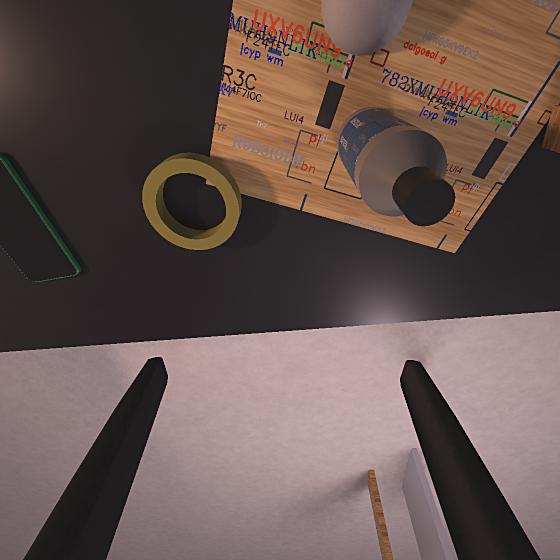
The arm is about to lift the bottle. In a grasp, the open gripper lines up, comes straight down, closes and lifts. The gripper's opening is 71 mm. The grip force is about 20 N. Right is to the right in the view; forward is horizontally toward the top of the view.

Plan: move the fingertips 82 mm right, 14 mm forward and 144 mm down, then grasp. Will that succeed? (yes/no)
yes

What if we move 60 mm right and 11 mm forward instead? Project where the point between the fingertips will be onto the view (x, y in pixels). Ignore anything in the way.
(501, 346)

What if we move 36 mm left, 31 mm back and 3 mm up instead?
(181, 432)
